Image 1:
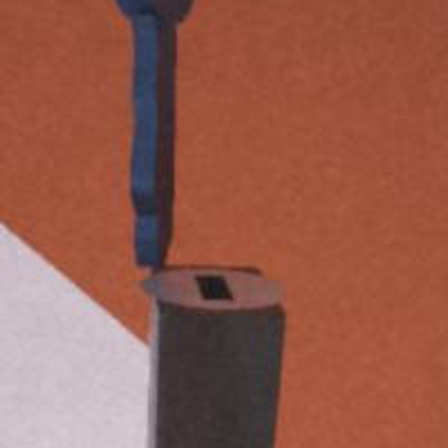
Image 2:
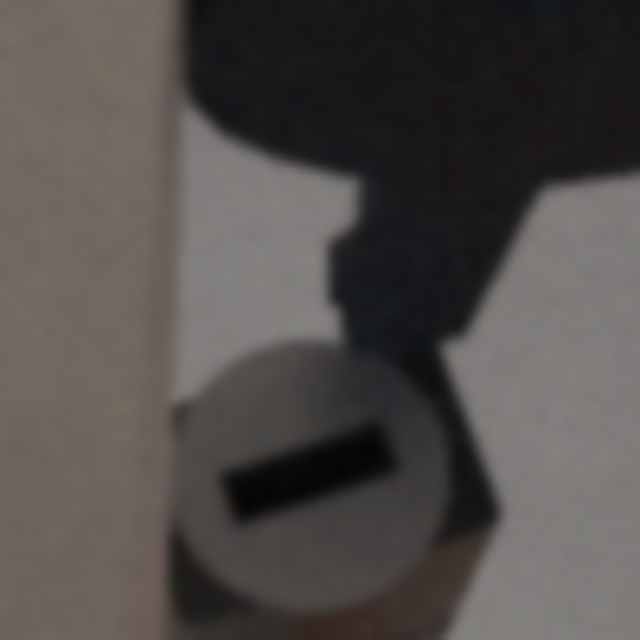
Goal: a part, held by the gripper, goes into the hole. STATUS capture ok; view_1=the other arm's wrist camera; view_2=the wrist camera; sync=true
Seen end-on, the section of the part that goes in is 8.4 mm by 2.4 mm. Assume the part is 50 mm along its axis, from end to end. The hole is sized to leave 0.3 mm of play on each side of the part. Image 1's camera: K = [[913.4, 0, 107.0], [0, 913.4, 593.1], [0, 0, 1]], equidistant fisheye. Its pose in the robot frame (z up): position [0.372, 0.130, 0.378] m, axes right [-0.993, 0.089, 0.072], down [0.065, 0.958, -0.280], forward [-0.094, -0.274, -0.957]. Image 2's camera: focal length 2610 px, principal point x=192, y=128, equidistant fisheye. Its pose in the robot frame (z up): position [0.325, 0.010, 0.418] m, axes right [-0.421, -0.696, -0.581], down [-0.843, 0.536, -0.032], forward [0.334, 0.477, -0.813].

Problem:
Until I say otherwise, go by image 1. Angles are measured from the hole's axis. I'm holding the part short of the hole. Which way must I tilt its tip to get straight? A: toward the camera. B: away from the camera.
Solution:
B

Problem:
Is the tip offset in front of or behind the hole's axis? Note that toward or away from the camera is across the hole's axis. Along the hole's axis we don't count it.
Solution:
behind

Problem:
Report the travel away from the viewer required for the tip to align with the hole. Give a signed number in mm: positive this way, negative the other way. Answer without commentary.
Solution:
-5

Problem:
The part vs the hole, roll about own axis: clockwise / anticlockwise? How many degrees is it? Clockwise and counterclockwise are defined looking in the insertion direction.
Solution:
19 degrees clockwise

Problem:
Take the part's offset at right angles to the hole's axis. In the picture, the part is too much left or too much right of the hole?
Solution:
Too much left

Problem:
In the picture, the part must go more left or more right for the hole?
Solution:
More right

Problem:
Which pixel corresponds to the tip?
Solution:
x=150, y=265

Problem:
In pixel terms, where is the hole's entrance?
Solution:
x=213, y=287

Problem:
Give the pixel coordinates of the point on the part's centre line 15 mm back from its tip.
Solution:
x=152, y=120

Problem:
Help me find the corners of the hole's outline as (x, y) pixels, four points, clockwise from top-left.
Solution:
x=193, y=275, x=223, y=276, x=235, y=301, x=202, y=300

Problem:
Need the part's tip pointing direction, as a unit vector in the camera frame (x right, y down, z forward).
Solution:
[0.00, 0.86, 0.50]

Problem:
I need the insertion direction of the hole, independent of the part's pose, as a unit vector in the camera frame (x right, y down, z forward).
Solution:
[0.00, 0.82, 0.57]

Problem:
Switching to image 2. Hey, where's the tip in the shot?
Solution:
x=375, y=332

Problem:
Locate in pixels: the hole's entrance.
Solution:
x=309, y=473

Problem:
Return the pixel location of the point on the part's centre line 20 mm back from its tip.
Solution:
x=433, y=193

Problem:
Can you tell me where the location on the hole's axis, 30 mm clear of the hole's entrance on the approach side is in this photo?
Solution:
x=330, y=297

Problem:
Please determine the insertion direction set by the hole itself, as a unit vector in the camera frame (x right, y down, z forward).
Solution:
[0.01, 0.36, 0.93]

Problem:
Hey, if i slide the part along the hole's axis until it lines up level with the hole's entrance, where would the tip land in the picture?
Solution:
x=374, y=336

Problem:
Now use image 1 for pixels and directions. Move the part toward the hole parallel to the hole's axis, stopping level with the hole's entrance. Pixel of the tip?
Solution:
x=150, y=272

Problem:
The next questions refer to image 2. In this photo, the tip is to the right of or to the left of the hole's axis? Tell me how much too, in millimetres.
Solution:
2 mm right

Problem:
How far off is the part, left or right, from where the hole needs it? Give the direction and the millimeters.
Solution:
2 mm right
